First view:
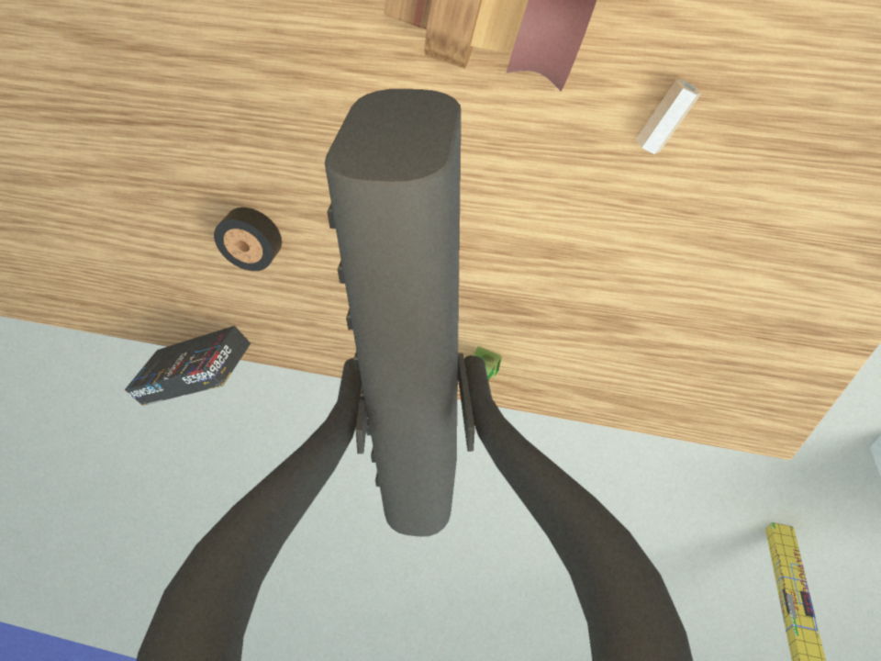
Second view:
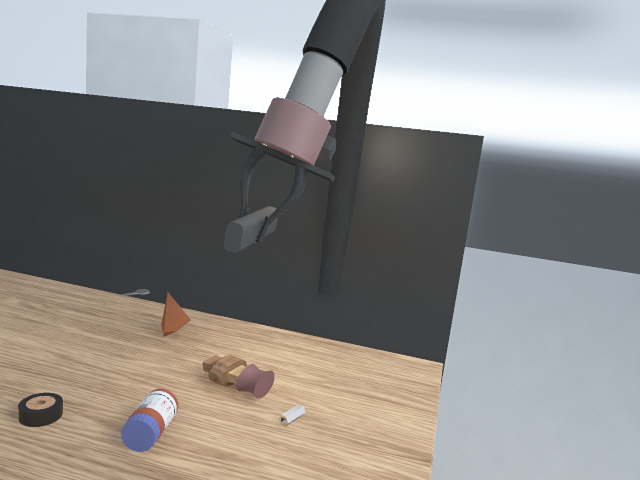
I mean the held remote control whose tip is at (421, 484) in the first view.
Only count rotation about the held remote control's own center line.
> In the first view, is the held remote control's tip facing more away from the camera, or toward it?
Away

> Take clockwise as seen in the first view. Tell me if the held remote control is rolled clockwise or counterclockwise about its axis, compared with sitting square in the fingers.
Clockwise
